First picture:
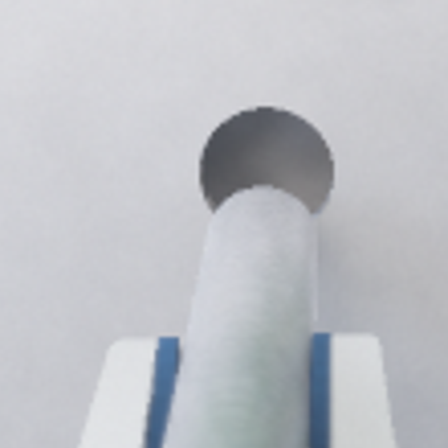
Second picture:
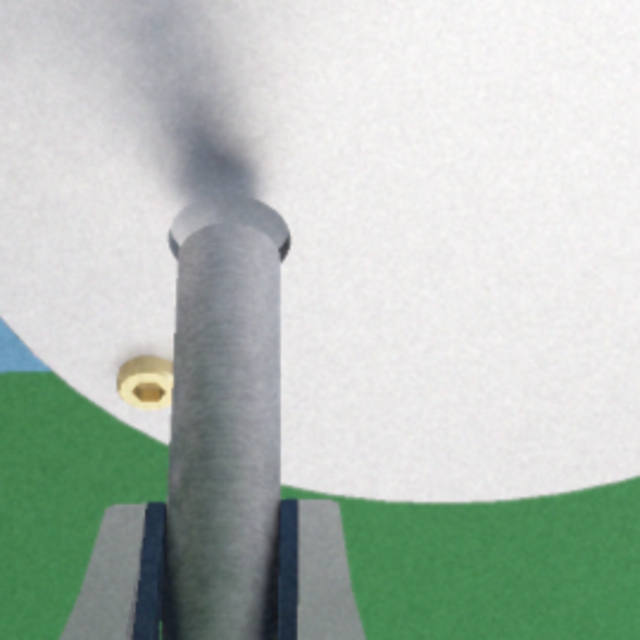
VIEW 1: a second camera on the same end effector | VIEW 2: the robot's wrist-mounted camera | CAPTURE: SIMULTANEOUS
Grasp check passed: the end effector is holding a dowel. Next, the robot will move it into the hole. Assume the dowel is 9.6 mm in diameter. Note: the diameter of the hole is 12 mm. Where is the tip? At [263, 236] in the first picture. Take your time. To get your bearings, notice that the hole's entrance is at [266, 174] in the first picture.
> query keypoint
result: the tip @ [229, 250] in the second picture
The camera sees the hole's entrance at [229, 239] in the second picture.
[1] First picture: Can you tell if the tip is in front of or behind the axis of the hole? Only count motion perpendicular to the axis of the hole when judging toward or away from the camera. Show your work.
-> The first picture: tip at [263, 236], hole at [266, 174]
The second picture: tip at [229, 250], hole at [229, 239]
Let g be the gap along the axis, d the offset away from the first picture's camera, and s the offset to the right in the first picture
s ≈ 0.4 mm
In the first picture it looks 5.4 mm out along the axis: 0.28 g + 0.96 d = 5.4
In the second picture it looks 1.0 mm out along the axis: 0.7 g - 0.71 d - 0.06 s = 1.0
Solving: g = 5.5 mm, d = 4.0 mm
Final answer: behind

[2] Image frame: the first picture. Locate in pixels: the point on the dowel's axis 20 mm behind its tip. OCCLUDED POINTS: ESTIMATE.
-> [253, 315]

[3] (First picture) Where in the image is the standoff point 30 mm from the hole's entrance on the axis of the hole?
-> [252, 284]

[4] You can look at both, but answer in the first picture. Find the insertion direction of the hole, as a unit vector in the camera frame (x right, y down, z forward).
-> [-0.01, -0.35, 0.94]

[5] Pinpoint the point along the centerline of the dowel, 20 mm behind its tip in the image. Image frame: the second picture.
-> [225, 413]

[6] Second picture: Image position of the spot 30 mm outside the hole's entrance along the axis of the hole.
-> [224, 482]

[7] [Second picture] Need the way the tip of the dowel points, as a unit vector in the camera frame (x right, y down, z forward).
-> [-0.02, -0.79, 0.61]

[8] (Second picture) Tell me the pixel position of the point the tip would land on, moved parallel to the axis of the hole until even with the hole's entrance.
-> [229, 209]

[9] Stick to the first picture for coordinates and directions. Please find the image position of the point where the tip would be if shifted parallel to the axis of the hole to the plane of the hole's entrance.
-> [265, 217]

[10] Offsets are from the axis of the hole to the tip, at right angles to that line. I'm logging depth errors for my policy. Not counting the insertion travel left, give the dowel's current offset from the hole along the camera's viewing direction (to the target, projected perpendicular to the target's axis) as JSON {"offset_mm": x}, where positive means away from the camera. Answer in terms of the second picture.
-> {"offset_mm": -4.0}
